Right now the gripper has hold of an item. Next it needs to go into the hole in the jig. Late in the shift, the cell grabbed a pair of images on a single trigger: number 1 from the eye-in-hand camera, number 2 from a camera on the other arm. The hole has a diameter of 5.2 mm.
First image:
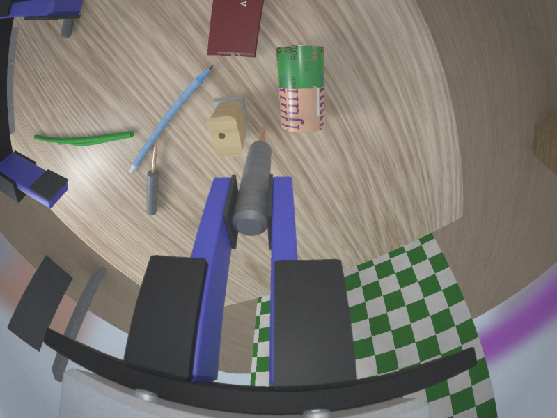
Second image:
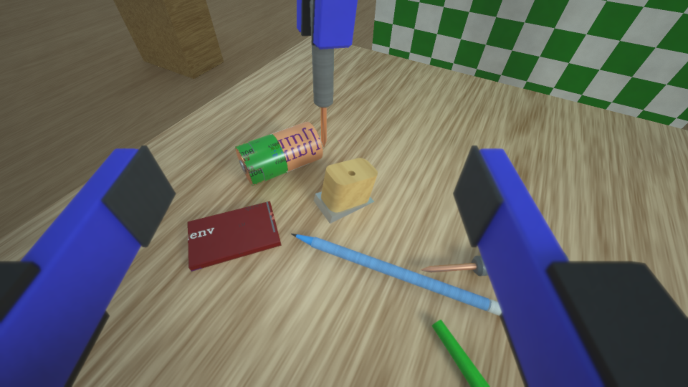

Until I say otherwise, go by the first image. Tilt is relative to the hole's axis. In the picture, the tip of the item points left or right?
right
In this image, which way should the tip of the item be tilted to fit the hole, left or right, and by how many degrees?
Left, 2.0 degrees
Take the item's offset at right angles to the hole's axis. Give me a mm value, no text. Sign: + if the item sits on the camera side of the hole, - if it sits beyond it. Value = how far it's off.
16.5
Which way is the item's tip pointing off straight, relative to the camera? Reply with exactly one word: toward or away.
away
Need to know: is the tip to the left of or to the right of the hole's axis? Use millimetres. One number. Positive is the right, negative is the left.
27.6
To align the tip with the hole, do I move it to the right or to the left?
left
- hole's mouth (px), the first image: (221,135)
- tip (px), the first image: (263,127)
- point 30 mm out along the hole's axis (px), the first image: (212,160)
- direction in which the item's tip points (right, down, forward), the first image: [0.00, -0.67, 0.75]
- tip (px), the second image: (324,147)
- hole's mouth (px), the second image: (351,173)
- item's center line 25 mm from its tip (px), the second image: (323,117)
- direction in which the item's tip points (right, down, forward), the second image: [-0.04, 0.68, 0.73]
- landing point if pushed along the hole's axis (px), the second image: (323,148)
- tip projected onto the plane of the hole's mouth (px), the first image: (263,126)
